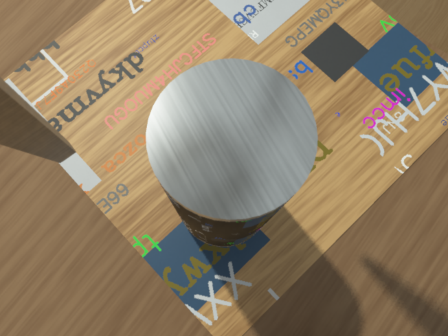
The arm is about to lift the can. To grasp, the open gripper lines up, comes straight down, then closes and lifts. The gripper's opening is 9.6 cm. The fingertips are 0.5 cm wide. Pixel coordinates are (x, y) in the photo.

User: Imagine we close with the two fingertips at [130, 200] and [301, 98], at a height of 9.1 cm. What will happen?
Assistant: It's held firmly, and lifts cleanly.
